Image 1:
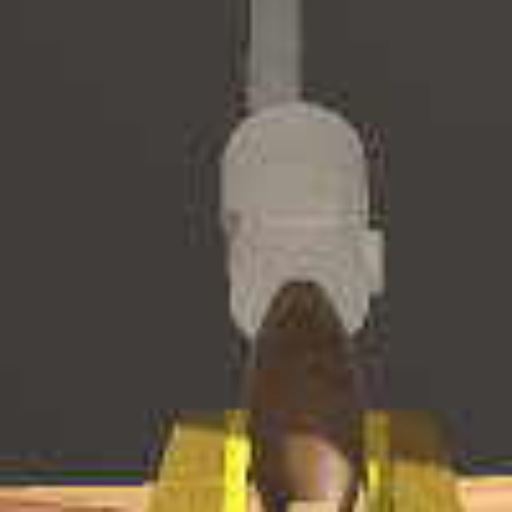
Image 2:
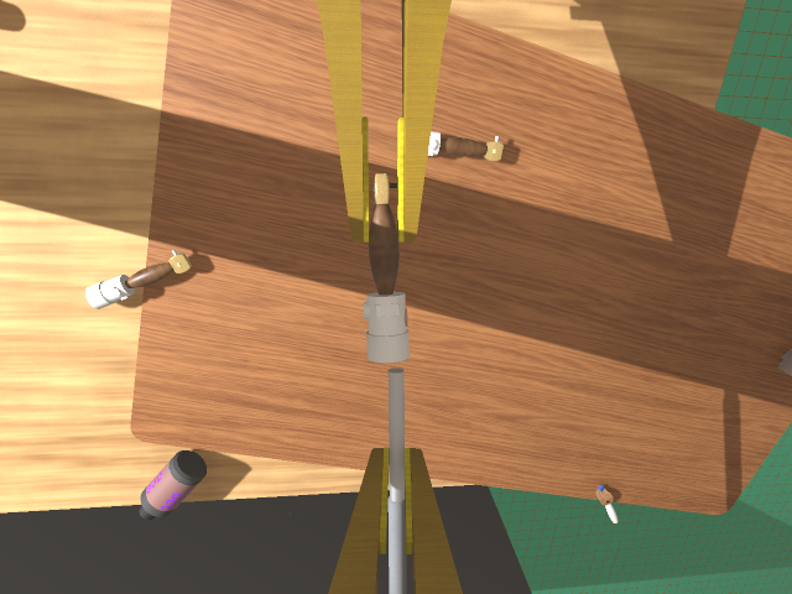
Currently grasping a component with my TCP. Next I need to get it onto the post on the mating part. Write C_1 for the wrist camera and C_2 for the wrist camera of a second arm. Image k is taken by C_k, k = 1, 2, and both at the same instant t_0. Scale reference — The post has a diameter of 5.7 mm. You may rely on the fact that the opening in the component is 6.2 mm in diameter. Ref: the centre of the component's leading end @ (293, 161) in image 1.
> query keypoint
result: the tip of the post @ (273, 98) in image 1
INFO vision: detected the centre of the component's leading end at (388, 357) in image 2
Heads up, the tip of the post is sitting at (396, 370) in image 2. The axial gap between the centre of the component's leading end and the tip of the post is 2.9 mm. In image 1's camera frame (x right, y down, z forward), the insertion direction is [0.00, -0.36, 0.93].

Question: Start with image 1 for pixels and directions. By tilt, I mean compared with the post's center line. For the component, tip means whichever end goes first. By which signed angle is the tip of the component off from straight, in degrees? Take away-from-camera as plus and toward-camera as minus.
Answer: -3°
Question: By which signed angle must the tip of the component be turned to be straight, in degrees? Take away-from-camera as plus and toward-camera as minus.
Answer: +3°
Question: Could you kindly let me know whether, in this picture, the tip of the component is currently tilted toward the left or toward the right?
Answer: The tip is tilted toward the left.
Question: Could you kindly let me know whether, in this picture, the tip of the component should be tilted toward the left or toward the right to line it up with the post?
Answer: The tip should be tilted toward the right.
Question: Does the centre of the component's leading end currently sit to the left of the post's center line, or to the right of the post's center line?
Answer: right
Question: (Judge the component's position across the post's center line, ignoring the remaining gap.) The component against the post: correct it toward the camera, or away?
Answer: toward the camera
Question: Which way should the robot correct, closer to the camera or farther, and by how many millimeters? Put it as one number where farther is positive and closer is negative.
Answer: -6 mm
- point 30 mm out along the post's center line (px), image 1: (269, 257)
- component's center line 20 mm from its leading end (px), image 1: (299, 276)
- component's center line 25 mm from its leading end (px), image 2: (385, 290)
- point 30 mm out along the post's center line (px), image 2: (395, 287)
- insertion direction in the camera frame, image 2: [0.01, 0.98, 0.18]
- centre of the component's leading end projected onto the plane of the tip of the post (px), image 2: (388, 365)
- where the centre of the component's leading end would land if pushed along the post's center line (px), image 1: (293, 147)
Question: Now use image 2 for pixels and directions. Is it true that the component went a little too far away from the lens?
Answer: Yes
